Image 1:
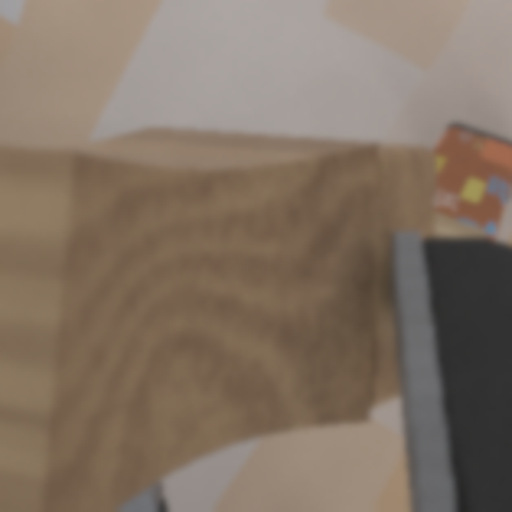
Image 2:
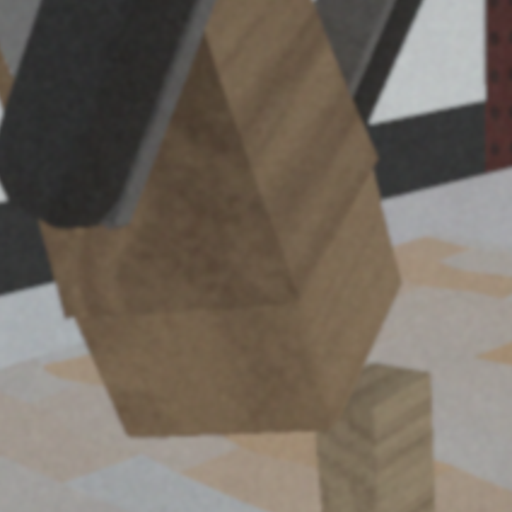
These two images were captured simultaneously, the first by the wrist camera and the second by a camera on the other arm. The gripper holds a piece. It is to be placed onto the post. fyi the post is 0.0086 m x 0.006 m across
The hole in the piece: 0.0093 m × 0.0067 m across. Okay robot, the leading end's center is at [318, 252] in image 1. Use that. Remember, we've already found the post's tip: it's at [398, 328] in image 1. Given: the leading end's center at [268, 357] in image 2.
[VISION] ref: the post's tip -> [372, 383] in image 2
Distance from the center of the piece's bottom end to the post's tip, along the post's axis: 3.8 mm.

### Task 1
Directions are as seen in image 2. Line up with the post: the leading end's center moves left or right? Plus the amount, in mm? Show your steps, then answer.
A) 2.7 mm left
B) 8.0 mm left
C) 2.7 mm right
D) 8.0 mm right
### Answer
Leading end at [268, 357], post at [372, 383]
Gap along the axis ≈ 3.8 mm
Pushed straight on, it lands at [272, 404]
Its miss has a component of 100.9 px left
Scale that way ≈ 12.69 px/mm
Offset = 100.9 / 12.69 = 8.0 mm
Answer: D

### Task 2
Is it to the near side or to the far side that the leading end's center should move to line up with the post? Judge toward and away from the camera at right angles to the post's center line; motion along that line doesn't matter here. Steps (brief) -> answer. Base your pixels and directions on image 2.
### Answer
Image 2: leading end at [268, 357], post at [372, 383]
Image 1: leading end at [318, 252], post at [398, 328]
Let g be the gap along the axis, d the offset away from image 2's camera, and s the offset to the right in image 2
s ≈ -8.0 mm
In image 2 it looks 2.4 mm out along the axis: 0.94 g + 0.34 d + 0.01 s = 2.4
In image 1 it looks -1.8 mm out along the axis: 0.3 g - 0.7 d + 0.65 s = -1.8
Solving: g = 3.8 mm, d = -3.2 mm
Answer: Far side

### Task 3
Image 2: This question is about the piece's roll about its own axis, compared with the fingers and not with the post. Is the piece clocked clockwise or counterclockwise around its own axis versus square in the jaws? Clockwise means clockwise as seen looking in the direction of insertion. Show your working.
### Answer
Across its leading end, its midline runs from [169, 363] to [373, 351]
Square in the fingers, that would run from [167, 367] to [375, 347]
So it's rolled about 3° clockwise
Answer: Clockwise

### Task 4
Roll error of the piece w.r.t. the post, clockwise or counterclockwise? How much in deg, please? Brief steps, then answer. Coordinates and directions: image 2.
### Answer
Across its leading end, its midline runs from [169, 363] to [373, 351]
Matched to the post, that would run from [185, 345] to [359, 370]
So it's rolled about 17° counterclockwise
Answer: 17 deg counterclockwise

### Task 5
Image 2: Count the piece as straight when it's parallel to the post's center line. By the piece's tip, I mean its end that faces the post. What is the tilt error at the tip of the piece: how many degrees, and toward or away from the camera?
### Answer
12° away from the camera

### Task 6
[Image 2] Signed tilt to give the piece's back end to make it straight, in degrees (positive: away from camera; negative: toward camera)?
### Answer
+12°

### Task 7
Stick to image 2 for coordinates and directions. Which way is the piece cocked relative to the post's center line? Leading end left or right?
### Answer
Right

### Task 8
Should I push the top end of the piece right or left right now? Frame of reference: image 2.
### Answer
Right
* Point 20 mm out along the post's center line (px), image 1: [355, 416]
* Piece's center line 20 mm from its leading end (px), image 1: [180, 277]
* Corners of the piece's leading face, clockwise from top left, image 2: [212, 295], [406, 279], [335, 433], [121, 441]
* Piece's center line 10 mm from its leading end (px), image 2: [227, 240]
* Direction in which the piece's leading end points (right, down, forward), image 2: [0.25, 0.72, 0.65]
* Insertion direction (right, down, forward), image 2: [0.05, 0.88, 0.48]
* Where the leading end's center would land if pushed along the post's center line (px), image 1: [327, 241]

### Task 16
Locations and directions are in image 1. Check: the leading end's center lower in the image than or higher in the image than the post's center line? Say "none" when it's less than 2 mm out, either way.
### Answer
Higher

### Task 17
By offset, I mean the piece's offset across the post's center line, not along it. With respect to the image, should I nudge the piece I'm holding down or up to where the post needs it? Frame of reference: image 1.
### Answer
down
